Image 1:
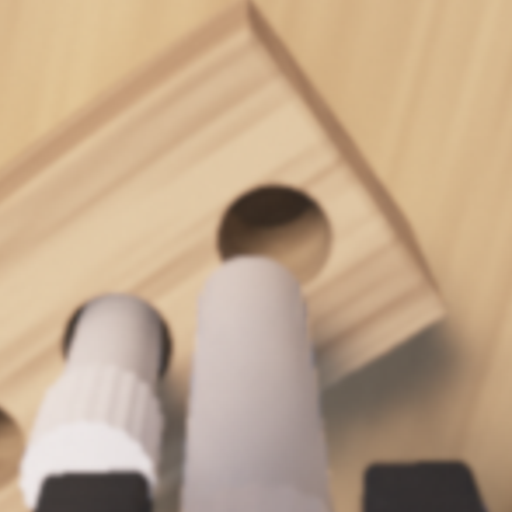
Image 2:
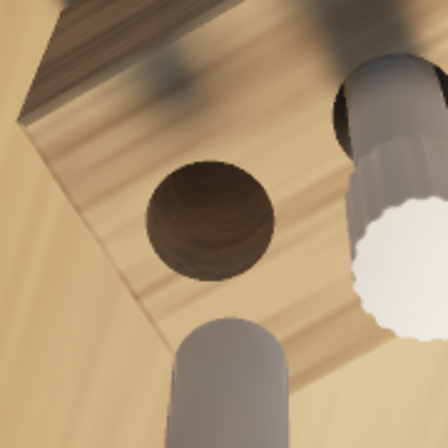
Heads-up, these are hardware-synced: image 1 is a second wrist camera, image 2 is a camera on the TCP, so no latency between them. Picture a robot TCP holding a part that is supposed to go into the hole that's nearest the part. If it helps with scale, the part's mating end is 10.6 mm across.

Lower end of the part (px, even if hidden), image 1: [251, 304]
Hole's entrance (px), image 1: [274, 239]
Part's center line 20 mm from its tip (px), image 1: [253, 381]
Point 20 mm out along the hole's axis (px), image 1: [279, 292]
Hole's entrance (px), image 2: [210, 221]
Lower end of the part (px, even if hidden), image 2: [230, 365]
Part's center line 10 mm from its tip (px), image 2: [228, 422]
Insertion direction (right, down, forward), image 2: [0.00, -0.20, 0.98]
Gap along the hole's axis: 28.3 mm
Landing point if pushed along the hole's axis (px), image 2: [236, 236]
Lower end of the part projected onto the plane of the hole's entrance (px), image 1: [249, 227]

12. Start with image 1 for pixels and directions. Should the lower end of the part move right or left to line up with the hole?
Right

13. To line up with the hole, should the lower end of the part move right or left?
Right

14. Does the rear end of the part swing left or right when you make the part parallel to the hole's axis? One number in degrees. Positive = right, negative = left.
0

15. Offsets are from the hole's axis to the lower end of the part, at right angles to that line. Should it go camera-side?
No.

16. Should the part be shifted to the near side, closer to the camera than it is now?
No
